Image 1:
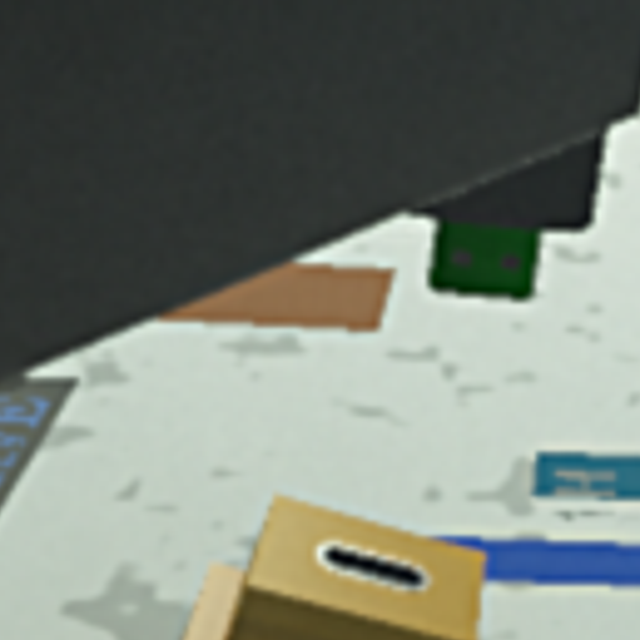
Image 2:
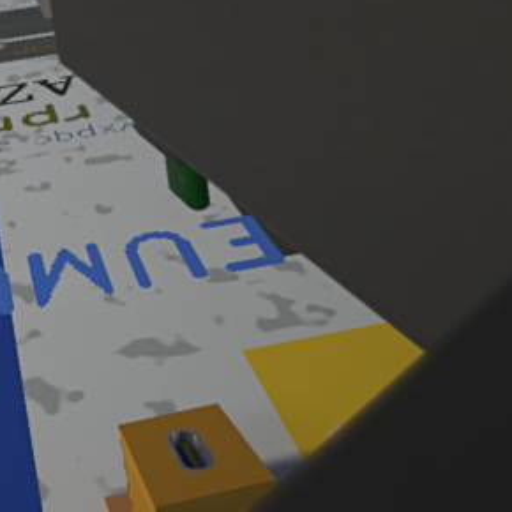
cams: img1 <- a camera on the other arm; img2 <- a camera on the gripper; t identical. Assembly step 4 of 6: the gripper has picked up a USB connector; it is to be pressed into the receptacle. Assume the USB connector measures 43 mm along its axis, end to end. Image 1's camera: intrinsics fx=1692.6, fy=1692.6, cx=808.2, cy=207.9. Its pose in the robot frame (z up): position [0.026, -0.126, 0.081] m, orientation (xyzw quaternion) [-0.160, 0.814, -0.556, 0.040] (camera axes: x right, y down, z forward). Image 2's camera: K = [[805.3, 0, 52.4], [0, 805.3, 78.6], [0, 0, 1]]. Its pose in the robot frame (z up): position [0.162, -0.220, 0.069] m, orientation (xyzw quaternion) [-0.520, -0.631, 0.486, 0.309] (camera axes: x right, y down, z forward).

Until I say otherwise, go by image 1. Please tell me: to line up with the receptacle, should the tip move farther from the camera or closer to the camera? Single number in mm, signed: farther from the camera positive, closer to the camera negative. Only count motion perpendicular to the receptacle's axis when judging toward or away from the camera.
4.4
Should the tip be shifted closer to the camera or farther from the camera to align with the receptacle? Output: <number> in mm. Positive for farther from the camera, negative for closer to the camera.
4.4
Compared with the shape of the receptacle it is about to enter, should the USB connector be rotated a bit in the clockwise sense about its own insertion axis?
Yes
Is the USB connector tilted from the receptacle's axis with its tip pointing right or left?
Right
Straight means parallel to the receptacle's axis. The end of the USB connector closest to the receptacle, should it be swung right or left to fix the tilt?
It should be swung left.
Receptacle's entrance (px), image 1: (373, 567)
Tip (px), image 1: (480, 293)
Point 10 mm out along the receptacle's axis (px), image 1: (412, 471)
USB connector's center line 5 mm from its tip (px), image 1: (488, 233)
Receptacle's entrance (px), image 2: (189, 449)
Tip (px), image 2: (189, 197)
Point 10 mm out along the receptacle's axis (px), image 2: (176, 366)
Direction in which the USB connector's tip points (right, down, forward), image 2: [0.15, 0.95, 0.25]
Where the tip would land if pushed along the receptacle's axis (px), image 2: (227, 444)
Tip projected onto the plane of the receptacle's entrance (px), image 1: (358, 596)
